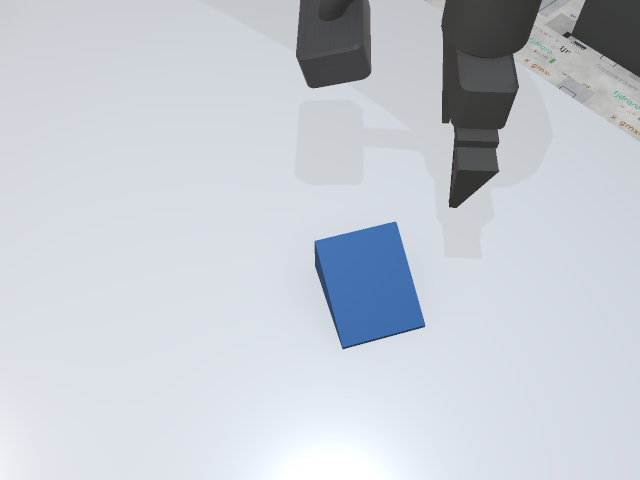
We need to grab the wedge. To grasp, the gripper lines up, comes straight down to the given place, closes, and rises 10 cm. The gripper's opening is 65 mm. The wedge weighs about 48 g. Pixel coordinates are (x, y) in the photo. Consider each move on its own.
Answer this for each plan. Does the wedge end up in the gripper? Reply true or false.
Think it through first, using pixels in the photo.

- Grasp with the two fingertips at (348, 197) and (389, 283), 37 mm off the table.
Way in: clear.
Between the pads: nothing. They close 8 mm short of it.
Answer: false

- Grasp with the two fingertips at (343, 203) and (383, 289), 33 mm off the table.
Way in: clear.
Between the pads: nothing. They close 3 mm short of it.
Answer: false
